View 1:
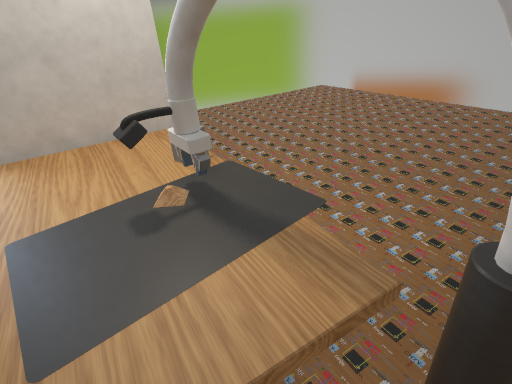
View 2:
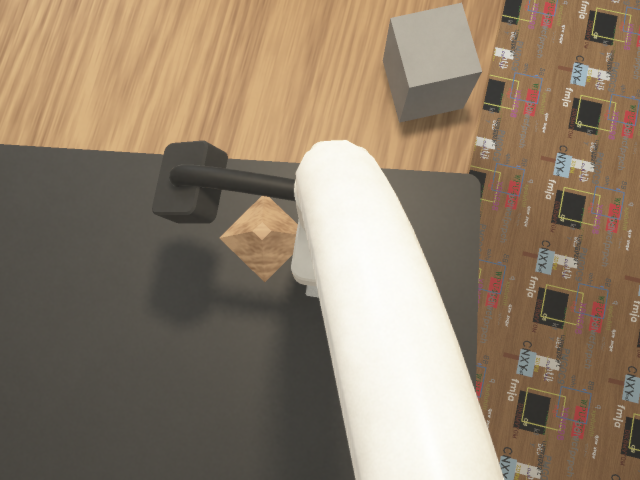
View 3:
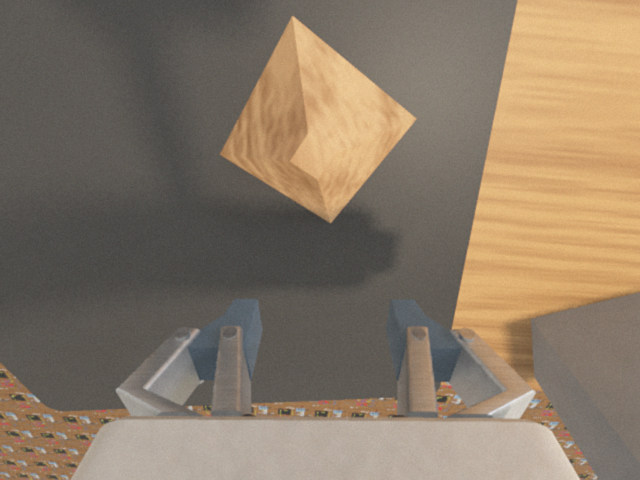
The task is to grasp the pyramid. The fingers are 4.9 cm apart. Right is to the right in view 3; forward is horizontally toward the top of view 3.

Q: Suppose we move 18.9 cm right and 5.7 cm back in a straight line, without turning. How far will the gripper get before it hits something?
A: About 8.8 cm
